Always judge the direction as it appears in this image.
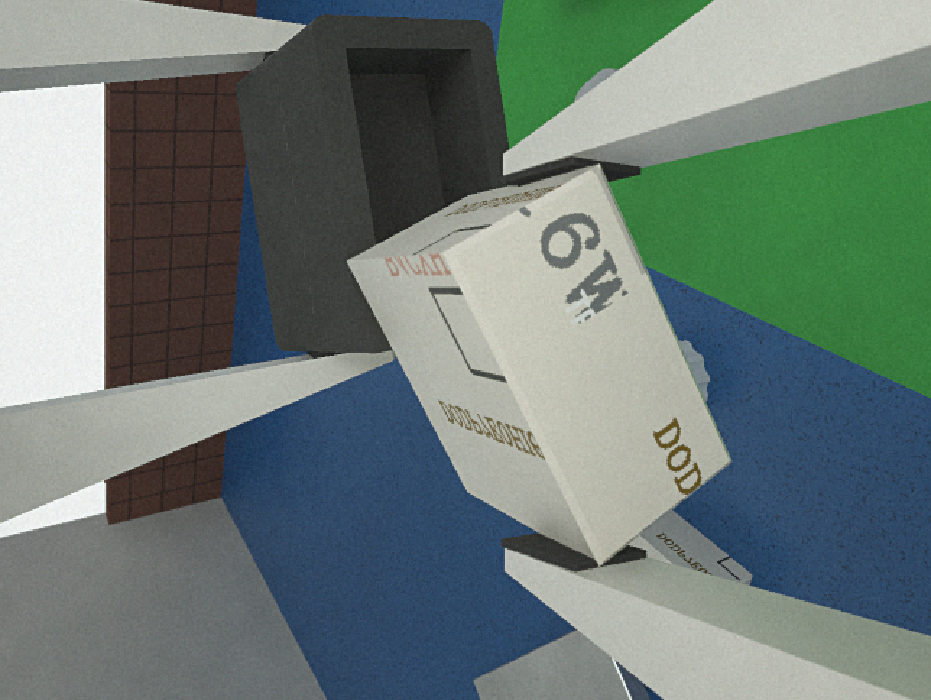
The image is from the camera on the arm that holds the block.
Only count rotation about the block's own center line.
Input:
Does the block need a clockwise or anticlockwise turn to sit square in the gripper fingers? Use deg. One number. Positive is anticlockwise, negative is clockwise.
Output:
-30

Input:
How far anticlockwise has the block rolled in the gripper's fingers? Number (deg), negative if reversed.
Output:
30

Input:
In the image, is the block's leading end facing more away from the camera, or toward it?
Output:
Away
